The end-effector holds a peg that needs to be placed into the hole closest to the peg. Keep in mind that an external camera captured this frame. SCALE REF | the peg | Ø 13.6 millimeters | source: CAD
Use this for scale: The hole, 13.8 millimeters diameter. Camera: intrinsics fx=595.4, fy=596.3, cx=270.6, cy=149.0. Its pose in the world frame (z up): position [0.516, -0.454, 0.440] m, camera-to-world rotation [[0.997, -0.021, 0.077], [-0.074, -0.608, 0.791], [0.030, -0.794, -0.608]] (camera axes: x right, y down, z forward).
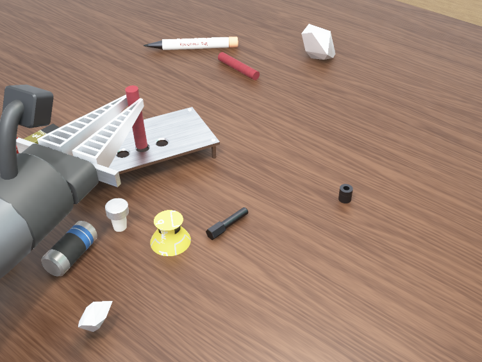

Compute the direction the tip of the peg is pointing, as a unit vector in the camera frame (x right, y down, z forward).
[0.00, 0.78, 0.63]

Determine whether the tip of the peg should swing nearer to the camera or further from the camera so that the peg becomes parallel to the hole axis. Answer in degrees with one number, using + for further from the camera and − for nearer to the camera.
-1.0

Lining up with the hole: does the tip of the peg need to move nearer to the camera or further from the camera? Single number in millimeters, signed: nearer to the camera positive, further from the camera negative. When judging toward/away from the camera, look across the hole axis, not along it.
1.3

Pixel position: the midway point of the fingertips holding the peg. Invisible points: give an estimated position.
(135, 100)

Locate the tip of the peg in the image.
(141, 145)

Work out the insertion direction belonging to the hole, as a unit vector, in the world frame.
[0.00, 0.00, -1.00]

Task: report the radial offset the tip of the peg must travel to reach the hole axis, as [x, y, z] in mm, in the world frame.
[1.1, -1.1, 0.0]

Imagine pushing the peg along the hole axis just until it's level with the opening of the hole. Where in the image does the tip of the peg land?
(141, 147)

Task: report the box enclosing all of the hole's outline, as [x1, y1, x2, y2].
[136, 143, 148, 151]

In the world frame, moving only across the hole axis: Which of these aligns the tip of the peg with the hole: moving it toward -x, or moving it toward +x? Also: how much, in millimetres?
1.1 mm +x

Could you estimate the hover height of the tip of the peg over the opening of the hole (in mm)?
2.3

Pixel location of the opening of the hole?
(142, 147)

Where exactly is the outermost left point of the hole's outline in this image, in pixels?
(136, 148)

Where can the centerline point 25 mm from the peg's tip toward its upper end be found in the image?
(138, 127)
